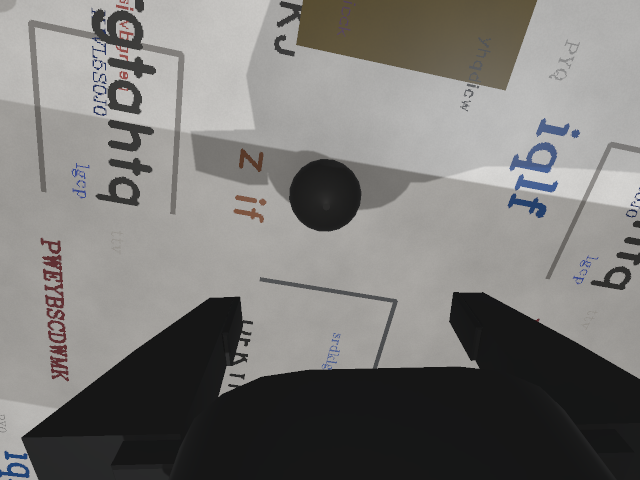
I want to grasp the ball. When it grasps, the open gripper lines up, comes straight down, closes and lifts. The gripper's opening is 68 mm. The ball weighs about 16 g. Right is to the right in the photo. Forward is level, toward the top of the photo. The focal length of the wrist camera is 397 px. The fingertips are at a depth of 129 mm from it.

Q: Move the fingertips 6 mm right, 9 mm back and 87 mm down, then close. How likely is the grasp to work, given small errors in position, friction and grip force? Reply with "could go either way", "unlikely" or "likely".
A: unlikely

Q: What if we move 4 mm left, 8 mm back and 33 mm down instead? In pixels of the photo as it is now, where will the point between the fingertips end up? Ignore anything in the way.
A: [329, 281]

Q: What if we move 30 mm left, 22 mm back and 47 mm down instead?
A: [271, 293]
